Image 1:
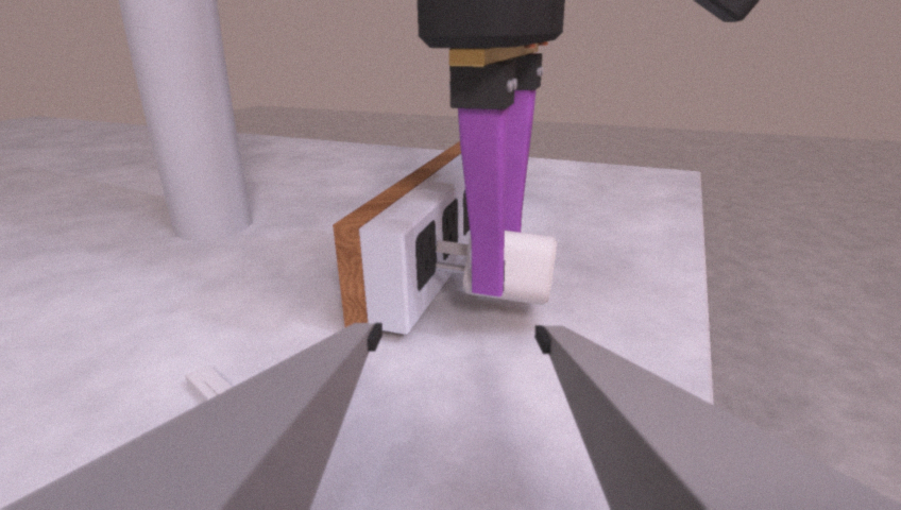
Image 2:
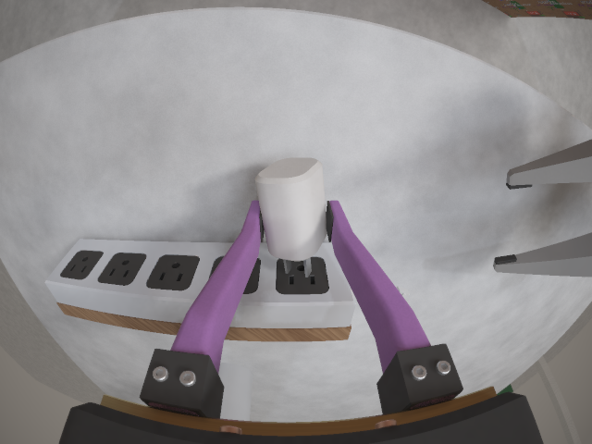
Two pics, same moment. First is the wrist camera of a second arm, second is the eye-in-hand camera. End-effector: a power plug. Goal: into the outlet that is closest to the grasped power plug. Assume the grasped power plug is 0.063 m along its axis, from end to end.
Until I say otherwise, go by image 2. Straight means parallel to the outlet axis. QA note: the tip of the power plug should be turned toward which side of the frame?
Left
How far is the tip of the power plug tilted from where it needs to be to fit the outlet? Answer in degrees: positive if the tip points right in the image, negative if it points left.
+8°
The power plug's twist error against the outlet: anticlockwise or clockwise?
The twist error is clockwise.
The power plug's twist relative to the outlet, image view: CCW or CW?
CW
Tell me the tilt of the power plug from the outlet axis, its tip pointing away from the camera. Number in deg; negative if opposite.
-4
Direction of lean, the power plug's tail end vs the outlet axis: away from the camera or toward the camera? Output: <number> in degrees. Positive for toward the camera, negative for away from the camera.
-4
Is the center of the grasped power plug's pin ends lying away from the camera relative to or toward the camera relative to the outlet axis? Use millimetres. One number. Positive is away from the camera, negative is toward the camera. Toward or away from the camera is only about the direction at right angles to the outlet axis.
-1
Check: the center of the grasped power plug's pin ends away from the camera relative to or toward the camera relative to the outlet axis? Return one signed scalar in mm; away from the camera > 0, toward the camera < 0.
-1
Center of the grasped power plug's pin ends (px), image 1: [437, 255]
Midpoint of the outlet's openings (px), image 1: [426, 255]
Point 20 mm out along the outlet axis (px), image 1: [461, 259]
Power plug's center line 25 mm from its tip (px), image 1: [481, 261]
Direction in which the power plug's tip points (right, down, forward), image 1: [-0.98, -0.14, 0.15]
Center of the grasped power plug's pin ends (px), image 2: [301, 267]
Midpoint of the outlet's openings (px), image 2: [301, 274]
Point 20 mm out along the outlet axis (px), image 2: [302, 249]
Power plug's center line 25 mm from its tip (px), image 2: [297, 232]
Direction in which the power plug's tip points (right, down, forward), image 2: [0.13, 0.87, 0.47]
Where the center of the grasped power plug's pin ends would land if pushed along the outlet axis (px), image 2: [301, 274]
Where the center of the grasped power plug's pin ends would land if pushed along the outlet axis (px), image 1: [426, 254]
